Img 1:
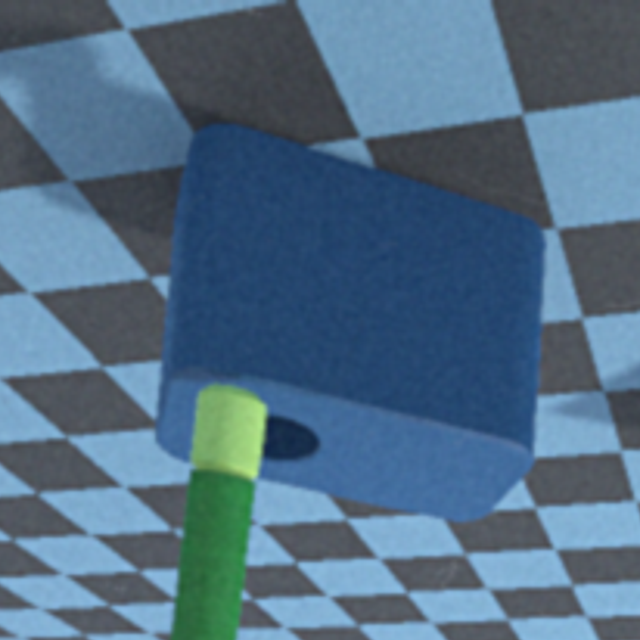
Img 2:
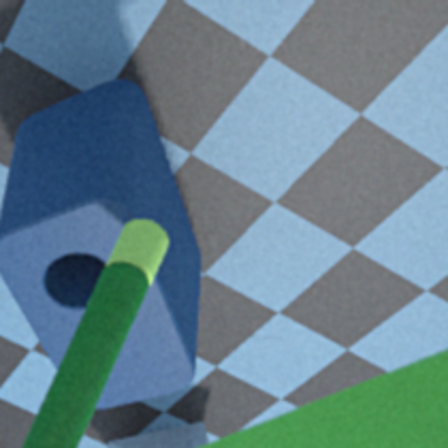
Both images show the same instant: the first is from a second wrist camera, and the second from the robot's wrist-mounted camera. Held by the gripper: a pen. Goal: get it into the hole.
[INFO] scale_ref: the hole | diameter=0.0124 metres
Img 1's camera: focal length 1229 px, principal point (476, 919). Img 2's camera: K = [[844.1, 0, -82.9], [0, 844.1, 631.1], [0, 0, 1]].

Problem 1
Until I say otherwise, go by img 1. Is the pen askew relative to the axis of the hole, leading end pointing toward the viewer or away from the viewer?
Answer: toward
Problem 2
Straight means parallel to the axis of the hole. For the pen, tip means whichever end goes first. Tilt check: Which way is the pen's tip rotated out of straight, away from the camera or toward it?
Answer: The tip is rotated 16° toward the camera.
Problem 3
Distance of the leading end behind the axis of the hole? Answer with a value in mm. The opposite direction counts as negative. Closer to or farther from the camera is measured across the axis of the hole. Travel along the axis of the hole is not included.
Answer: -16
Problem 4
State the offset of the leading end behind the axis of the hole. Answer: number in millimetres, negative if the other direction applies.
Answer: -16
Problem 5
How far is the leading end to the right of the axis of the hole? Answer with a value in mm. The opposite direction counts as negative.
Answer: -5
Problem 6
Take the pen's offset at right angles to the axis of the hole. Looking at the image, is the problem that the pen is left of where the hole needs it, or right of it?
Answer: It's left of it.
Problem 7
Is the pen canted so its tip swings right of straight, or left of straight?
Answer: Right
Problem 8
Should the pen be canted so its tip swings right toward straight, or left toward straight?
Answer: Left
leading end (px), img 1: (233, 392)
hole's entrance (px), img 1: (271, 439)
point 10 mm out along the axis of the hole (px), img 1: (265, 511)
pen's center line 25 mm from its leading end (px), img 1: (207, 607)
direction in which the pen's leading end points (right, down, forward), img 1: [0.16, -0.97, -0.16]
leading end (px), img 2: (146, 234)
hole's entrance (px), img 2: (77, 282)
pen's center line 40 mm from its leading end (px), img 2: (55, 434)
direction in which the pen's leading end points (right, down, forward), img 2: [0.41, -0.88, 0.24]
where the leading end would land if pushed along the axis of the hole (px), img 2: (147, 220)
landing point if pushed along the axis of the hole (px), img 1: (235, 366)
